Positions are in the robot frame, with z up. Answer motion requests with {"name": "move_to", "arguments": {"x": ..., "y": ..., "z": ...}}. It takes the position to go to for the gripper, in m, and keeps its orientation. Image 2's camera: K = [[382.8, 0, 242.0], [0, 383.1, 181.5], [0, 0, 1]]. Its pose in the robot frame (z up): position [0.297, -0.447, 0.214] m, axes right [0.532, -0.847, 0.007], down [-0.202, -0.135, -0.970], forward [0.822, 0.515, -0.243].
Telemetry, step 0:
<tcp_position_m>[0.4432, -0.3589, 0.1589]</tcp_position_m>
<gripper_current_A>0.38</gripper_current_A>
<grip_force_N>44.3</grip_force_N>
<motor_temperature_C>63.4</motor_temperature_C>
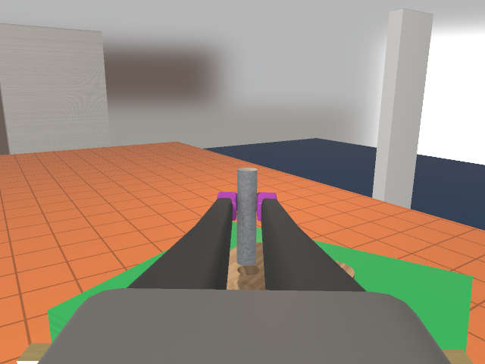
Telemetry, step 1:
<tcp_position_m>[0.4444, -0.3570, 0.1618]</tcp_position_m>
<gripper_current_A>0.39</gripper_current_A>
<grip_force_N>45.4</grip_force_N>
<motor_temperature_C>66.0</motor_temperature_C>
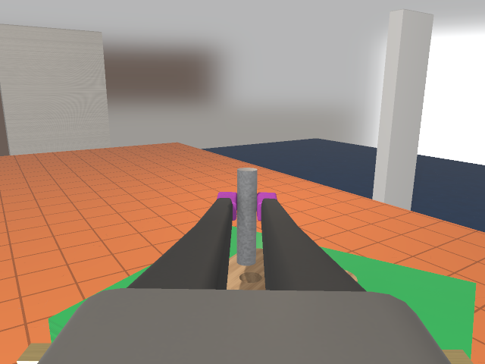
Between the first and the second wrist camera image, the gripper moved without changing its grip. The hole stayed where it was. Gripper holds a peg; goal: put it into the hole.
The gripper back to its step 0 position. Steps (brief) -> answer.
Now at [0.4444, -0.3570, 0.1618]
Move by [-0.0012, -0.0019, -0.0029]
x: 0.4444 - 0.0012 = 0.4432
y: -0.3570 - 0.0019 = -0.3589
z: 0.1618 - 0.0029 = 0.1589
=> {"name": "move_to", "arguments": {"x": 0.4432, "y": -0.3589, "z": 0.1589}}
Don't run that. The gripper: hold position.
{"name": "move_to", "arguments": {"x": 0.4444, "y": -0.3570, "z": 0.1618}}
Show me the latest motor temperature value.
66.0 C
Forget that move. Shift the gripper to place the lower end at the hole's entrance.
{"name": "move_to", "arguments": {"x": 0.4470, "y": -0.3579, "z": 0.1528}}
